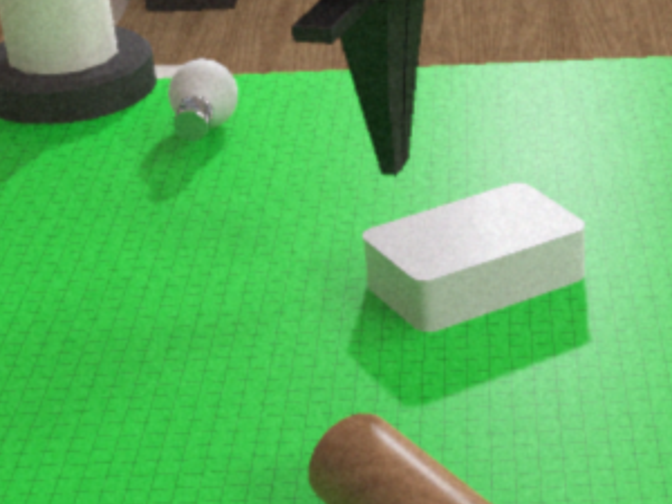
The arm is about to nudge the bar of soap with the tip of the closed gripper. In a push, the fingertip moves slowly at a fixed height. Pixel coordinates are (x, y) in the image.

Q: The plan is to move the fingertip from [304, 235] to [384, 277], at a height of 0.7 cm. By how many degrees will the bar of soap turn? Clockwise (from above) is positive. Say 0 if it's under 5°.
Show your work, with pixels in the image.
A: In the image, it goes mostly right.
The center of mass is at [474, 254]. Projected to the push's height, it's at [475, 264].
The push's line passes below the center of mass.
Pushing right, below the center of mass, turns it counterclockwise.
Answer: -13
